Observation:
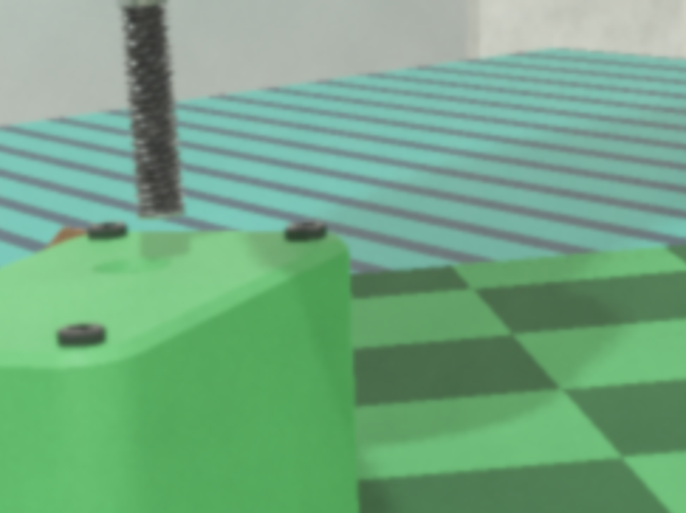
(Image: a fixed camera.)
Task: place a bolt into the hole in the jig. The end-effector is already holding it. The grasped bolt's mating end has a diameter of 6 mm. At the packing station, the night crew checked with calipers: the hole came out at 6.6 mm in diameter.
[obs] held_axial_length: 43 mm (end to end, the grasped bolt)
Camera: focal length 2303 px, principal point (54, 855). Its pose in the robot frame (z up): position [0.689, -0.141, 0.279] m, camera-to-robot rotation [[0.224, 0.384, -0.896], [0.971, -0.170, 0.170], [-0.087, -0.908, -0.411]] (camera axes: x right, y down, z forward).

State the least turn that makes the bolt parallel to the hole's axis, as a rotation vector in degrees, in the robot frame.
[-1, 2, 0]
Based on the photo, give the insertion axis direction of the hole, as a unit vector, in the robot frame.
[0.00, 0.00, -1.00]
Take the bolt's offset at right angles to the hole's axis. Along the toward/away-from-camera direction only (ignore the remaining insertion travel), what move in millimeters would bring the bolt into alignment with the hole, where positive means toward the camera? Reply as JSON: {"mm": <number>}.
{"mm": 2.8}
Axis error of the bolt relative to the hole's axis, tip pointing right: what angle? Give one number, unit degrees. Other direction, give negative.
1.1
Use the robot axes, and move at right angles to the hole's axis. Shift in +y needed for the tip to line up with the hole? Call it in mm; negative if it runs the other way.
-4.3
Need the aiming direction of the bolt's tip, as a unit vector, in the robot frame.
[0.03, 0.01, -1.00]
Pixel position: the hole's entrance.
(132, 265)
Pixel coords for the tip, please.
(161, 215)
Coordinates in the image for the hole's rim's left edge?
(103, 268)
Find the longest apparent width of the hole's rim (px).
57 px
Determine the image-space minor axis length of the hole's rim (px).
10 px
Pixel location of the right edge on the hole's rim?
(161, 263)
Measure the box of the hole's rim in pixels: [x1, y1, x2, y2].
[103, 260, 160, 271]
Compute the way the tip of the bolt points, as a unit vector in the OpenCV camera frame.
[0.11, 0.92, 0.39]
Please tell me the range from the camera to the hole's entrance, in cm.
27.3 cm
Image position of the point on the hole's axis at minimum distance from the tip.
(129, 222)
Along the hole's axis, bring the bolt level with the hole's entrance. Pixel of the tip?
(164, 258)
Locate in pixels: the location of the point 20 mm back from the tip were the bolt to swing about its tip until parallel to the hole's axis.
(149, 32)
